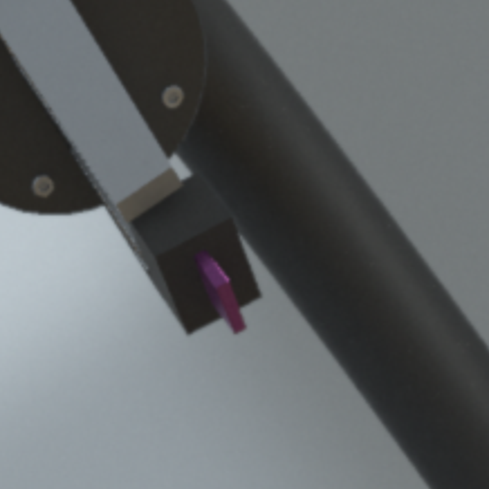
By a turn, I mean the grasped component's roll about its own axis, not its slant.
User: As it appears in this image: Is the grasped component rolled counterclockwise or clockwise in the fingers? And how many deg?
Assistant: clockwise, 8 deg
